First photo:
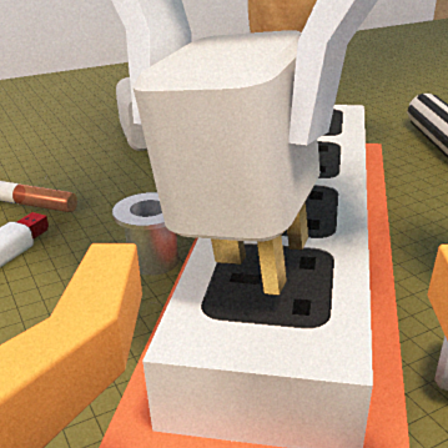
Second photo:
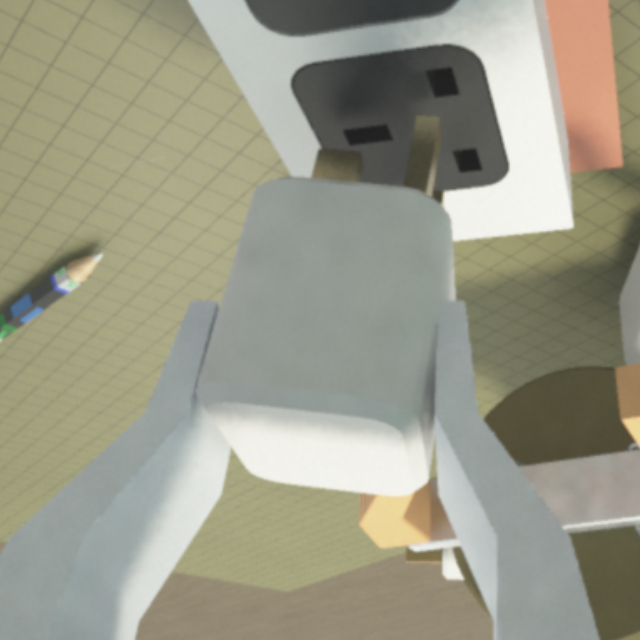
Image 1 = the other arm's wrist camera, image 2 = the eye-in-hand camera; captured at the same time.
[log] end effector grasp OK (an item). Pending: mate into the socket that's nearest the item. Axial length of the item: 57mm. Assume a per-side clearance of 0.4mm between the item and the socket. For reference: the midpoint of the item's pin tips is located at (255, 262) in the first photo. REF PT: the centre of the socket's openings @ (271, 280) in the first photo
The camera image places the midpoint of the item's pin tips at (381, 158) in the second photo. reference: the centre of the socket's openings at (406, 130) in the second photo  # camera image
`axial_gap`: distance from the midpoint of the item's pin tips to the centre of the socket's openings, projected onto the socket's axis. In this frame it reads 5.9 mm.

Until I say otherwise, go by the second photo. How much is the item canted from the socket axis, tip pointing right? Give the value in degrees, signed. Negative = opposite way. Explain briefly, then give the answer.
Tip at (381, 158)
50 mm back along its center line: (327, 411)
If it were straight, that would be at (363, 410)
The difference has a component of 36.4 px left
At about 6.4 px/mm, that's 36.4 / 6.4 = 5.7 mm
Its rear end leans asin(5.7 / 50) = 7° that way, so its tip points right
Final answer: 7

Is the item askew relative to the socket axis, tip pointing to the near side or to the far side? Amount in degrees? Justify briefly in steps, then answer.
If it were straight, the item would be seen about 51° from end-on
It's seen about 54° from end-on
Its rear end leans 54 - 51 = 3° to the far side, so its tip points to the near side
Final answer: Near side, 3 deg

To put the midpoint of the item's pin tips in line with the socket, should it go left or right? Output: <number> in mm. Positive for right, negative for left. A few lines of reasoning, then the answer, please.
Tip at (381, 158), socket at (406, 130)
Gap along the axis ≈ 5.9 mm
Pushed straight in, it lands at (383, 134)
Its miss has a component of 22.8 px left
Scale that way ≈ 5.34 px/mm
Offset = 22.8 / 5.34 = 4.3 mm
Final answer: 4.3

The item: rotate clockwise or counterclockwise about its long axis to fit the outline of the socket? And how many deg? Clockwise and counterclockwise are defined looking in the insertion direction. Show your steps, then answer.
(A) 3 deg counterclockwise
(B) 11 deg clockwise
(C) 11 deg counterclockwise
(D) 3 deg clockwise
Across its tip, its midline runs from (320, 152) to (443, 164)
Matched to the socket, that would run from (323, 160) to (441, 157)
So it's rolled about 11° clockwise
Final answer: C

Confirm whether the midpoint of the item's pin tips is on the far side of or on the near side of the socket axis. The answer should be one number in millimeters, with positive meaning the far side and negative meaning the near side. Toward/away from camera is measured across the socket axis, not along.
1.6

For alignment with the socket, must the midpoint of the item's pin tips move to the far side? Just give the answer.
No

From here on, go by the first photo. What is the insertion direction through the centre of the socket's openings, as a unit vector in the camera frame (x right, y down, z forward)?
[0.01, 0.83, 0.55]

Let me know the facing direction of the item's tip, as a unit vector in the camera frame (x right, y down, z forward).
[0.13, 0.83, 0.54]

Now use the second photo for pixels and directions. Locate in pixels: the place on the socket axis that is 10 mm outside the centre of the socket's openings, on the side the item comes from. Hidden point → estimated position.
(404, 172)

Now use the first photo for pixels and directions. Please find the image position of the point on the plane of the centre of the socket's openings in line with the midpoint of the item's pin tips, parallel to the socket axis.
(255, 280)

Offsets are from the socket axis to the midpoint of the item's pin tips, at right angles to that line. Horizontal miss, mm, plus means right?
-4.6 mm

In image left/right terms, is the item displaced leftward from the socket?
Yes
